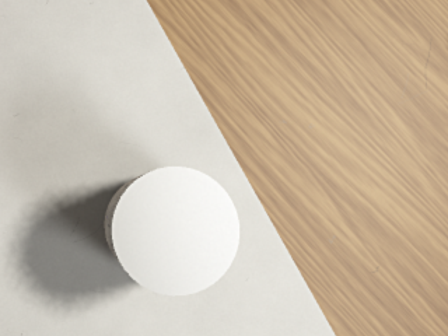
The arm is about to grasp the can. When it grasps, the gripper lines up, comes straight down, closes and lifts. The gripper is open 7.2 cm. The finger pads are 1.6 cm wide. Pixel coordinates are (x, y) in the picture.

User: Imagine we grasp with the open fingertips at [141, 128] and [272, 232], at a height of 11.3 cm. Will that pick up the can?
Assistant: No.
